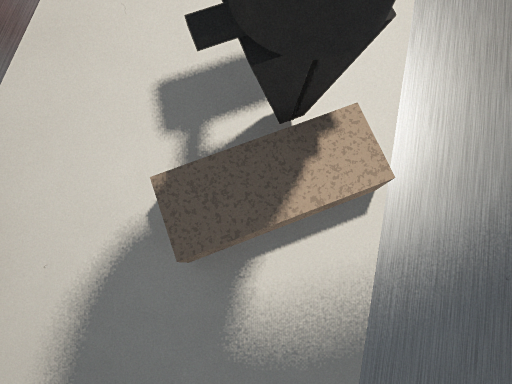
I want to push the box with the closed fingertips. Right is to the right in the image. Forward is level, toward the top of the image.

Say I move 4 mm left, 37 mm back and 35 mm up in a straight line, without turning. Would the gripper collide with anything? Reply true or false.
true
